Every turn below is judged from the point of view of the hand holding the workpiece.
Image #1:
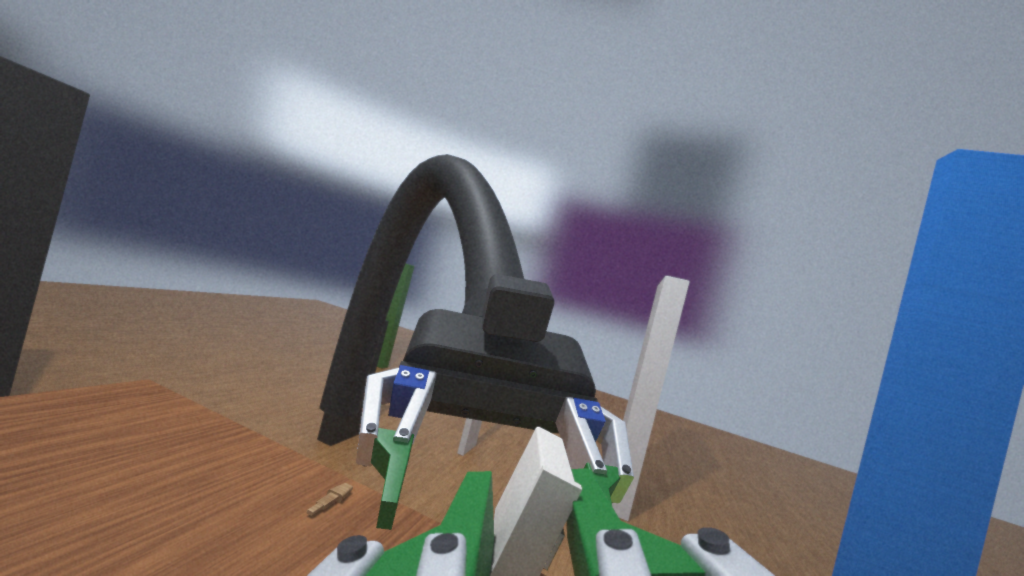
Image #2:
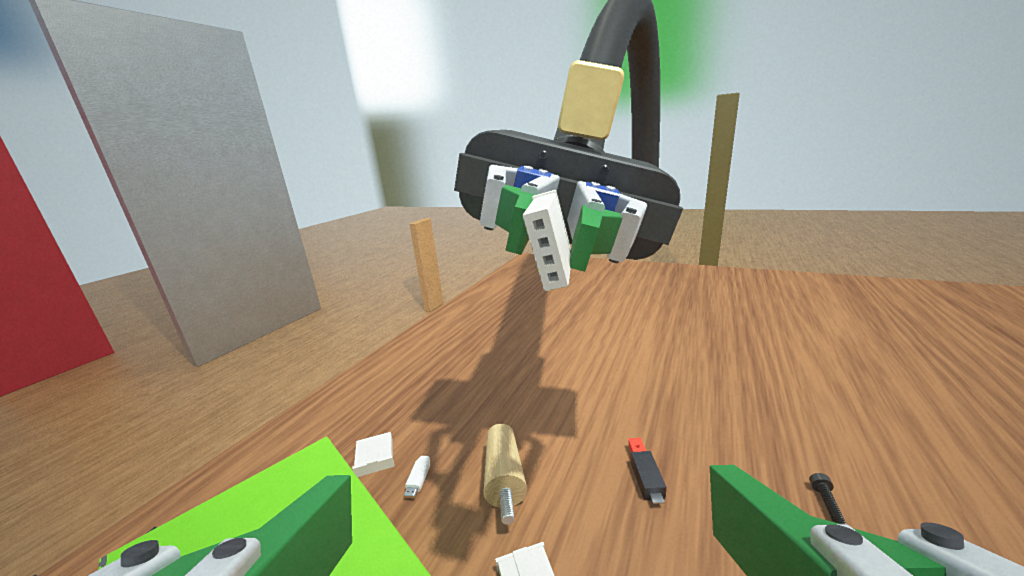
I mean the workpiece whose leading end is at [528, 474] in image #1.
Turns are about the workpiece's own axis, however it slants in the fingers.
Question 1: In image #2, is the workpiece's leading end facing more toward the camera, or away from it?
toward
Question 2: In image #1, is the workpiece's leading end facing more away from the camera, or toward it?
away
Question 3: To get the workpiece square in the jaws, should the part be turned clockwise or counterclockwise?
counterclockwise
